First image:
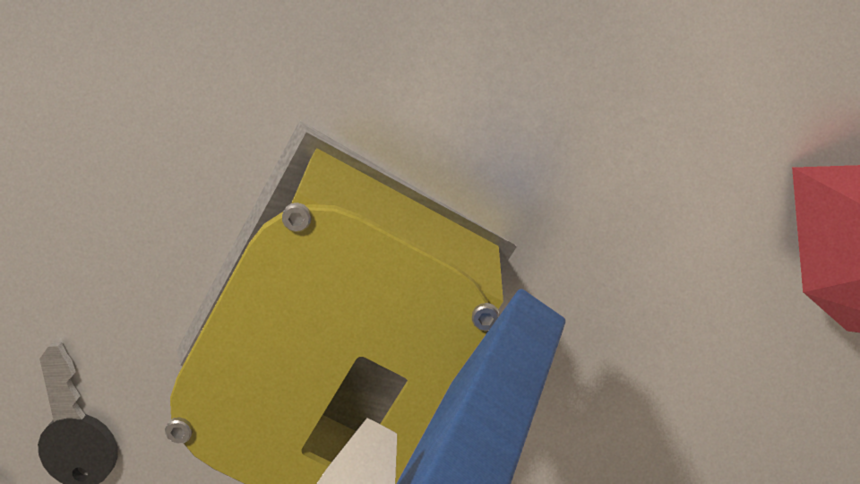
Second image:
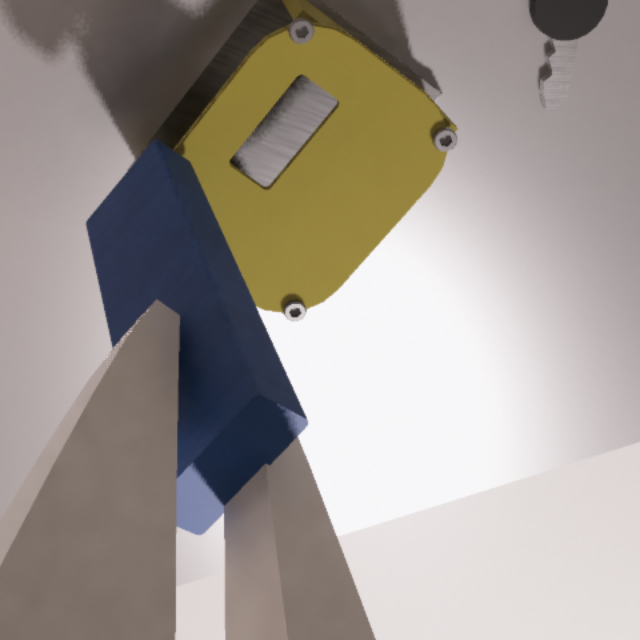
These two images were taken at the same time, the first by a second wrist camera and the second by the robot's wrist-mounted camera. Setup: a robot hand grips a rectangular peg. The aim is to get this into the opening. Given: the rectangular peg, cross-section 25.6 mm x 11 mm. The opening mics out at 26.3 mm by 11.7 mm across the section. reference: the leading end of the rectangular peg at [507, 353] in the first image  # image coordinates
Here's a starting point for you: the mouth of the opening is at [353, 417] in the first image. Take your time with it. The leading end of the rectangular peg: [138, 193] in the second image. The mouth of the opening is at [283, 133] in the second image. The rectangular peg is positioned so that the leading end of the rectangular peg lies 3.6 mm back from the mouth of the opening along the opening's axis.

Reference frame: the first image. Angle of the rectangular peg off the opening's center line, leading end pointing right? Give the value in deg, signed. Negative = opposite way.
12

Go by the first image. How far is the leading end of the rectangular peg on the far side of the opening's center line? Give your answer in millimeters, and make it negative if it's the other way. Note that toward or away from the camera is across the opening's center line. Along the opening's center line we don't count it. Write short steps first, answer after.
The first image: leading end at [507, 353], opening at [353, 417]
The second image: leading end at [138, 193], opening at [283, 133]
Let g be the gap along the axis, d the offset away from the first image's camera, and s the offset to the right in the first image
s ≈ 29.7 mm
In the first image it looks -16.9 mm out along the axis: 0.51 g + 0.85 d - 0.11 s = -16.9
In the second image it looks 2.3 mm out along the axis: 0.34 g - 0.82 d - 0.47 s = 2.3
Solving: g = 3.7 mm, d = -18.3 mm
So: -18.3

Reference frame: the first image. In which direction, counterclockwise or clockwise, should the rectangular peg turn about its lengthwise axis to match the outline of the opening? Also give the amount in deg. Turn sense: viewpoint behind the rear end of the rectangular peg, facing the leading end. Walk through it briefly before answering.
Across its leading end, its midline runs from [483, 337] to [530, 369]
Matched to the opening, that would run from [483, 338] to [531, 369]
So it's rolled about 2° clockwise
So: 2 degrees counterclockwise

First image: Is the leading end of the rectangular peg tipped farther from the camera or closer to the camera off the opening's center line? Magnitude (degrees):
5 degrees farther

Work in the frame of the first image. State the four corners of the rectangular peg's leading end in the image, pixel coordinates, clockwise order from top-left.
[520, 287], [567, 320], [494, 417], [449, 385]

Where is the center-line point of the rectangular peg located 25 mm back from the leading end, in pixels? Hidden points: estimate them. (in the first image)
[483, 406]

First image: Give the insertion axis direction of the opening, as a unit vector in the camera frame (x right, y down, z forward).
[0.03, -0.37, 0.93]

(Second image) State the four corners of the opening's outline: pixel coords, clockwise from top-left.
[300, 72], [341, 102], [267, 192], [226, 163]

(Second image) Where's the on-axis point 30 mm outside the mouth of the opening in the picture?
[300, 183]

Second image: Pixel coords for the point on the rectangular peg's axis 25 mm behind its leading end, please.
[158, 254]

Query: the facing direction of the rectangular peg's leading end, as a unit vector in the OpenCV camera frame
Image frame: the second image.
[-0.22, -0.45, 0.87]

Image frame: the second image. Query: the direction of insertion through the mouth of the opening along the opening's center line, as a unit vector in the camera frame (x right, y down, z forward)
[-0.03, -0.34, 0.94]

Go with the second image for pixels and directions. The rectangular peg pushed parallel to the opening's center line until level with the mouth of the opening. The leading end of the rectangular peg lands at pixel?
[138, 187]

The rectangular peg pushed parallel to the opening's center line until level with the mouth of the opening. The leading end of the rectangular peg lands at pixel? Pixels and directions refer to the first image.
[506, 345]

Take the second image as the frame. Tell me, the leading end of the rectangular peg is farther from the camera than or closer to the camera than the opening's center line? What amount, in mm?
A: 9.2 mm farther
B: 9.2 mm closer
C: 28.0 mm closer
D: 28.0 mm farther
A
